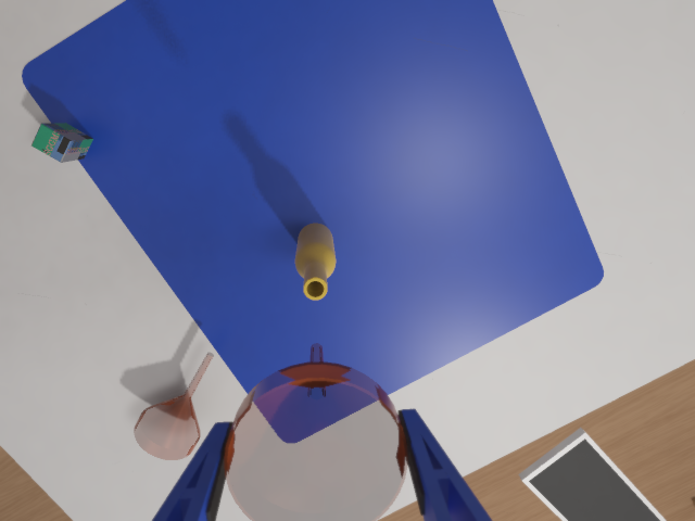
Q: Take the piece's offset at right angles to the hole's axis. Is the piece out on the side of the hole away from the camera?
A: Yes
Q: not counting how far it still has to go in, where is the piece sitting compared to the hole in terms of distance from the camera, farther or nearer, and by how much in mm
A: farther, 6.0 mm
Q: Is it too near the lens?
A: No
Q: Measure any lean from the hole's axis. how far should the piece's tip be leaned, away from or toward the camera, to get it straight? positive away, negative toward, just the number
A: -5.0°
